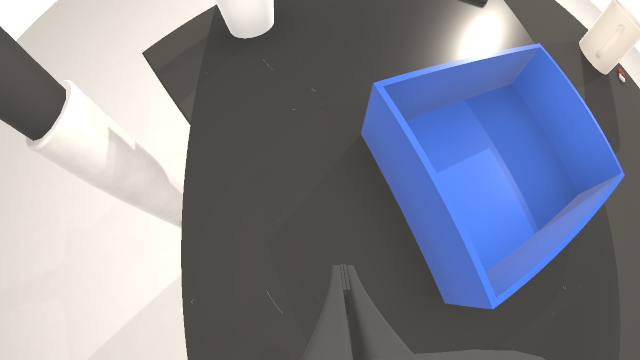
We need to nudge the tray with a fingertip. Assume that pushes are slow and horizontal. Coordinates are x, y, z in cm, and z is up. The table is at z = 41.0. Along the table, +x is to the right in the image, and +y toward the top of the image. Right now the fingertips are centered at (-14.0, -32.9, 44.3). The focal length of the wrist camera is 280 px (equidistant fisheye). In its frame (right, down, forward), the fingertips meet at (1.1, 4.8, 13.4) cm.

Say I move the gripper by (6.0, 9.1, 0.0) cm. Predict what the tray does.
It slides, and turns clockwise by about 20° (seen from above).

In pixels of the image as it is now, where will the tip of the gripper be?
(432, 120)

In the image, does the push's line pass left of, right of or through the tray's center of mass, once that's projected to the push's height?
Left of it

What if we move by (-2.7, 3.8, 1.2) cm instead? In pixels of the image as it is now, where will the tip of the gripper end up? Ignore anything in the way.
(286, 196)

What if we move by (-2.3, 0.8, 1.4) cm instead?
(294, 257)

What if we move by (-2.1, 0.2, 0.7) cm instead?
(299, 272)

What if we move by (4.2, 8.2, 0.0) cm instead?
(407, 131)

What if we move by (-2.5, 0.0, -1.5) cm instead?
(294, 276)

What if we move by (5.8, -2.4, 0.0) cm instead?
(451, 312)

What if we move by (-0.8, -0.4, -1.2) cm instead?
(326, 283)
